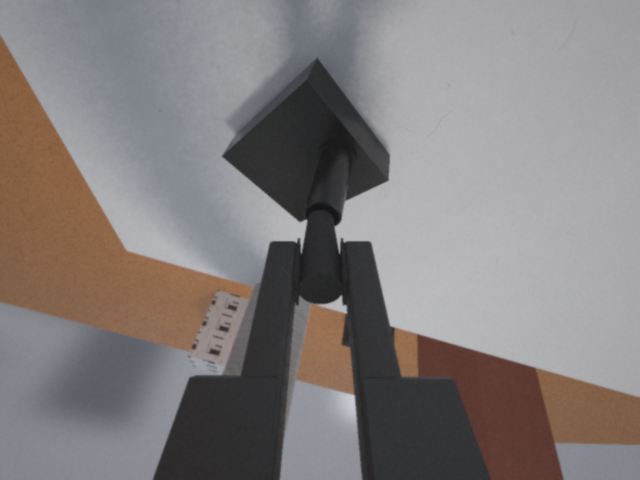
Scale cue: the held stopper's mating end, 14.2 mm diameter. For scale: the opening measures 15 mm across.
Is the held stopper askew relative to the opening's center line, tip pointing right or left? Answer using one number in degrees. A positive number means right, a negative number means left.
-8
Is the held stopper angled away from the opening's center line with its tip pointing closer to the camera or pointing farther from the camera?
Farther
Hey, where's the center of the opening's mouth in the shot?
x=322, y=216
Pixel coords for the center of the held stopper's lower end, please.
x=320, y=221
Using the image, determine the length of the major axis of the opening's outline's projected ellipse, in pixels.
33 px
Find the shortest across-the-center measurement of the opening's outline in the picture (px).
22 px
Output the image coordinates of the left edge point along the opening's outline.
x=306, y=212
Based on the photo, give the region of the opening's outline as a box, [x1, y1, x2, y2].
[306, 204, 339, 227]
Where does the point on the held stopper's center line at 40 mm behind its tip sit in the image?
x=320, y=289
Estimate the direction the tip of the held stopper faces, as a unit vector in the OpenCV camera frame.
[0.01, -0.62, 0.78]
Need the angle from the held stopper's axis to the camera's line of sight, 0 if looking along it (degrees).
35°
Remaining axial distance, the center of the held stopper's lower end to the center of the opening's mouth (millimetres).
3.0 mm
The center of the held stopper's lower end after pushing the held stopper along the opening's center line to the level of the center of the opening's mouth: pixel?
x=321, y=216
